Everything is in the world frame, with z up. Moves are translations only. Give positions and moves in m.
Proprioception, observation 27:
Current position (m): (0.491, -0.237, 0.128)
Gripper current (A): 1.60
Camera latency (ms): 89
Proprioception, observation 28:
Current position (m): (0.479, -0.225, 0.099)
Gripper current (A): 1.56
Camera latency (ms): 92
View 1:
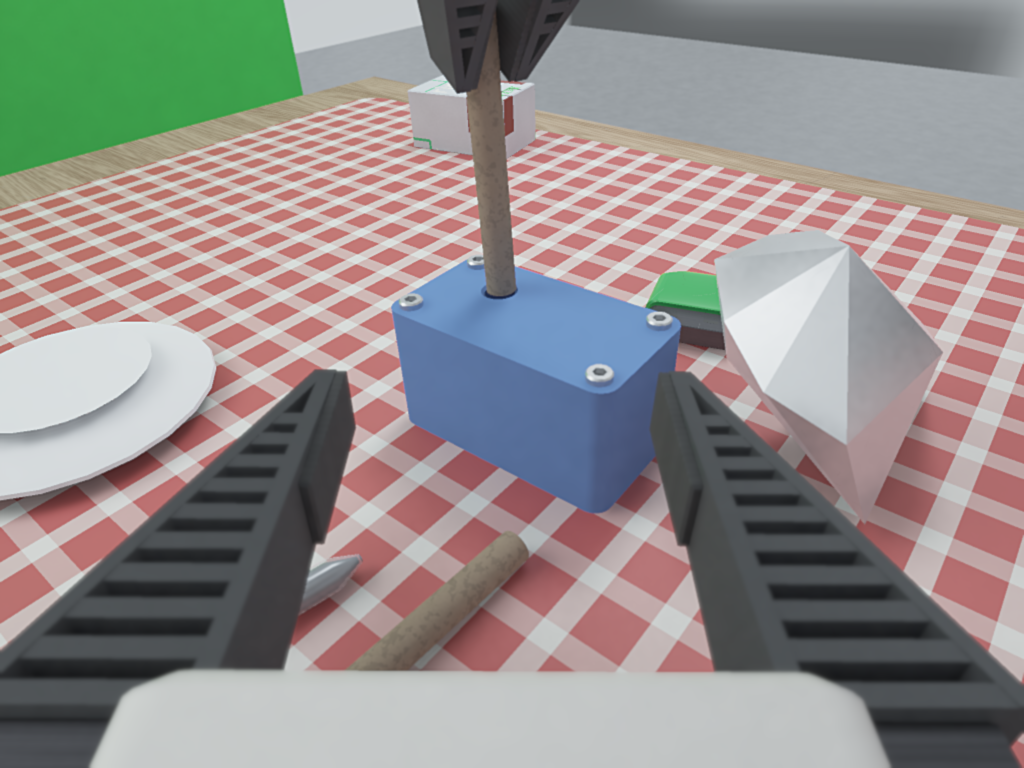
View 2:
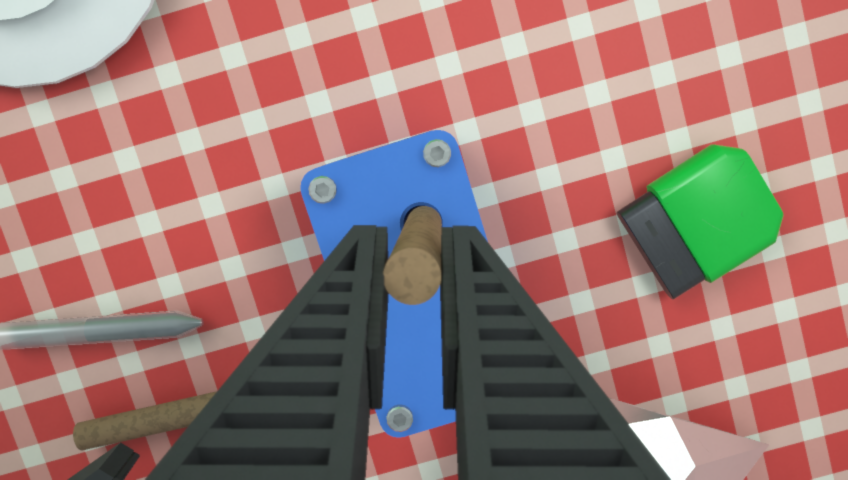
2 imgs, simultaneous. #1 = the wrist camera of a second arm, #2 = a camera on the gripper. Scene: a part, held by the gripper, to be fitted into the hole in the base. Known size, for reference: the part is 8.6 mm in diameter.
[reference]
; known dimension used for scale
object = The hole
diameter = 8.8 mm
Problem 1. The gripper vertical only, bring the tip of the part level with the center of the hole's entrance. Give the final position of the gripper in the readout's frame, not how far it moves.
(0.479, -0.225, 0.099)

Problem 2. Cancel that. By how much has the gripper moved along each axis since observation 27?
(-0.012, 0.012, -0.029)

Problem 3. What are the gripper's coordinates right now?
(0.479, -0.225, 0.099)

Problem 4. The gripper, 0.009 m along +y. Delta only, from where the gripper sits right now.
(0.000, 0.009, 0.000)
